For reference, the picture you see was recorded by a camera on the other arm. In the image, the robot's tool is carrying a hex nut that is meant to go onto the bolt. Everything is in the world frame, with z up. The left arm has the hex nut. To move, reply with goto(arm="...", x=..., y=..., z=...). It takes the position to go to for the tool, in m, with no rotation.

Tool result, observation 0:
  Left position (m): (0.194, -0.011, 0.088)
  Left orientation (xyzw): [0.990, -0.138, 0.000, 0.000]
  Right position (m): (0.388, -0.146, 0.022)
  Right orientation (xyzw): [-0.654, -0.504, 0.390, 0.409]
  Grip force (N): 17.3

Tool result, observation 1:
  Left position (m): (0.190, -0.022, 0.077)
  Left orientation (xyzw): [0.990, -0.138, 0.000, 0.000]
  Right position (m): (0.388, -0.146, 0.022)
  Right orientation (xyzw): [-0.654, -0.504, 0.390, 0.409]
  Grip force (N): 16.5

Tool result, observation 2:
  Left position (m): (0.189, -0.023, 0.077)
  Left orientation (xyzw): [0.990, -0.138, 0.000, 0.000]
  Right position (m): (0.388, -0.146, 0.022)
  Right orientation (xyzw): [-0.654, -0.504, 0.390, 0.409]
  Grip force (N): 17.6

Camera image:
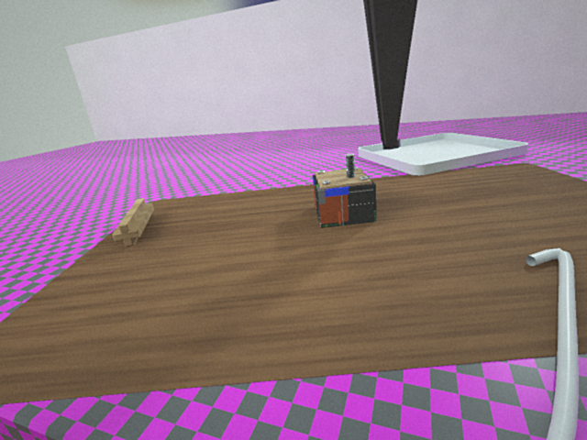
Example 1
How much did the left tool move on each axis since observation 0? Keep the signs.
(-0.005, -0.012, -0.011)
